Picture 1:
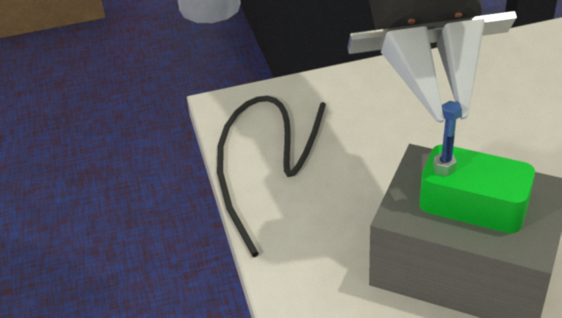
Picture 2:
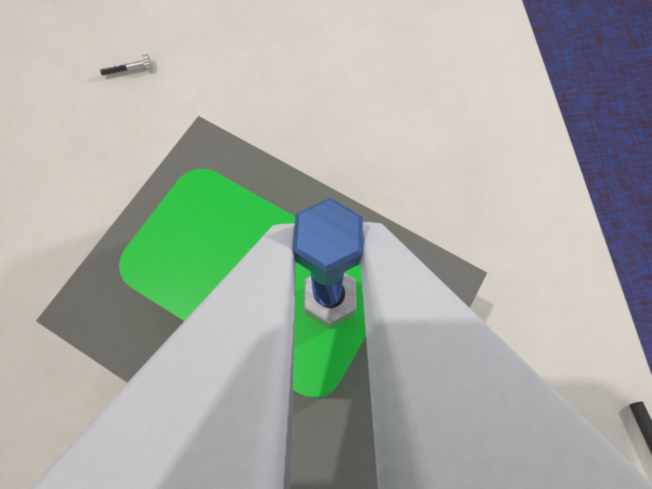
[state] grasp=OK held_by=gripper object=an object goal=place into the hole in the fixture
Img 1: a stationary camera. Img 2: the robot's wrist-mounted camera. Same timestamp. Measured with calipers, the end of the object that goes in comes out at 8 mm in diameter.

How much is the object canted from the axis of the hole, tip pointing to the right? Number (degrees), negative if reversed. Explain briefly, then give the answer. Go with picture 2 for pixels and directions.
Tip at (326, 292)
30 mm back along its center line: (327, 262)
If it were straight, that would be at (327, 262)
The difference has a component of 0.0 px to the right
At about 4.57 px/mm, that's 0.0 / 4.57 = 0.0 mm
Its top leans asin(0.0 / 30) = 0° that way
Answer: 0

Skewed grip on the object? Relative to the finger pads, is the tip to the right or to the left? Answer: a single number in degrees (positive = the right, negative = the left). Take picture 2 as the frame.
0
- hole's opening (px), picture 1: (445, 159)
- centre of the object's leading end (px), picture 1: (446, 158)
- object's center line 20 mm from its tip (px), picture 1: (448, 138)
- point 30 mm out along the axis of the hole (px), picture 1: (448, 127)
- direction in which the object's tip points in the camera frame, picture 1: [0.06, 0.74, 0.67]
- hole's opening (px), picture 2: (330, 293)
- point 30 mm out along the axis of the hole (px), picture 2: (331, 262)
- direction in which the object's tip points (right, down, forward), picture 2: [0.00, 0.32, 0.95]
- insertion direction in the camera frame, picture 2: [0.00, 0.32, 0.95]
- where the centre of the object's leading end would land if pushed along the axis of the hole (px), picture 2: (326, 293)
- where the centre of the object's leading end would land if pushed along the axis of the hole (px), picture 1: (446, 159)

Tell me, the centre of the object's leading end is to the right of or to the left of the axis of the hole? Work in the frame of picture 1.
right
